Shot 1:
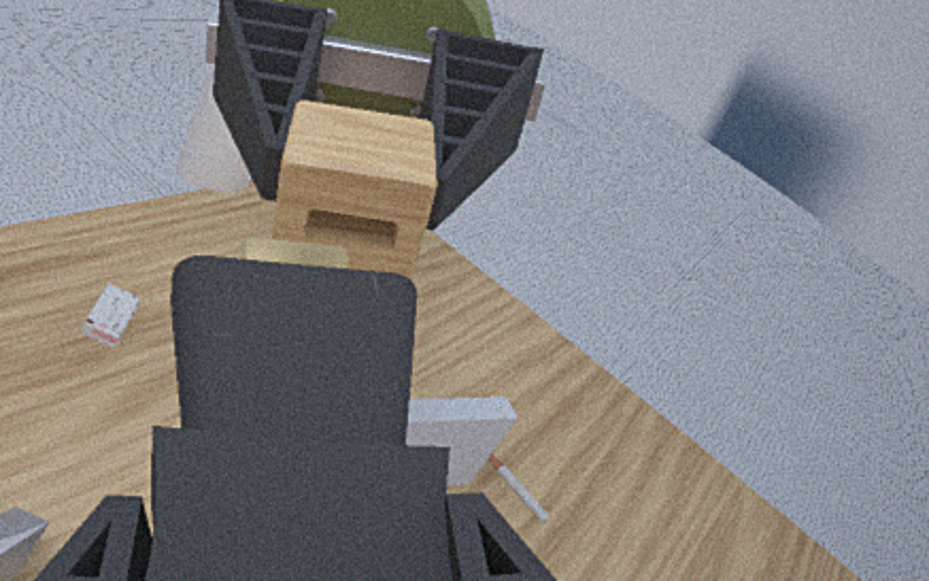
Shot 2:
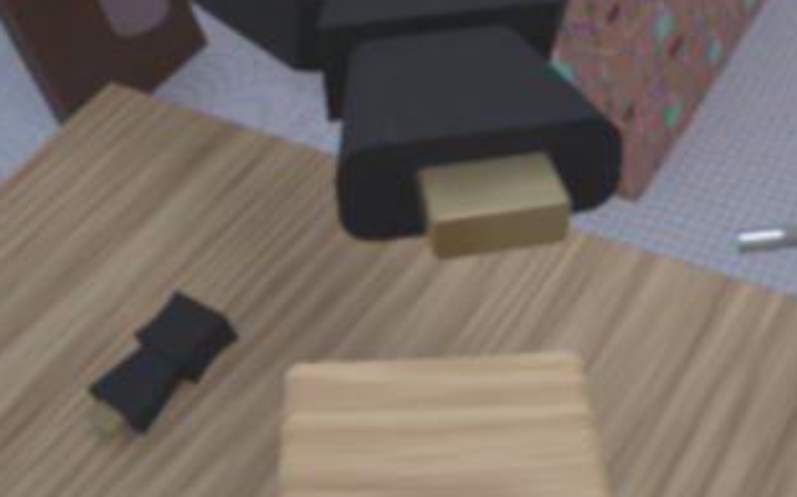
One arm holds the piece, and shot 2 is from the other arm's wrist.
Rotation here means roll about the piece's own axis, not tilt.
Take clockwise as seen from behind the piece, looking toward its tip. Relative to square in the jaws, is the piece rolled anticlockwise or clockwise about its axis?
clockwise

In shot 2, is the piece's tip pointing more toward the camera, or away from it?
toward

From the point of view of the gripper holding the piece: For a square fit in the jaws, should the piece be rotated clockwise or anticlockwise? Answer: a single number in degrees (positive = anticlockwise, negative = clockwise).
+8

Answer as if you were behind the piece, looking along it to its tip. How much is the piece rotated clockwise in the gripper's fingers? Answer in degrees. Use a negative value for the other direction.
+8
